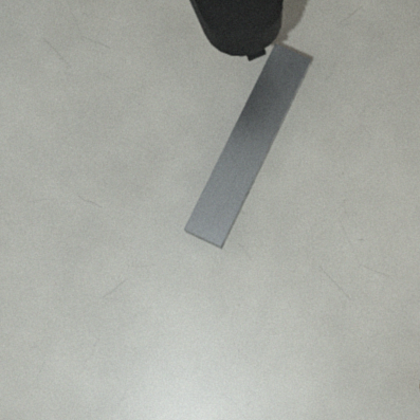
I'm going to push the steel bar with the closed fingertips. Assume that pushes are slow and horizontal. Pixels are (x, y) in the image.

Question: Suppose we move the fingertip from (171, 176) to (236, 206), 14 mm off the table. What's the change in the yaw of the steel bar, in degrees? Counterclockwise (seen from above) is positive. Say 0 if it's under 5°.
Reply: 23
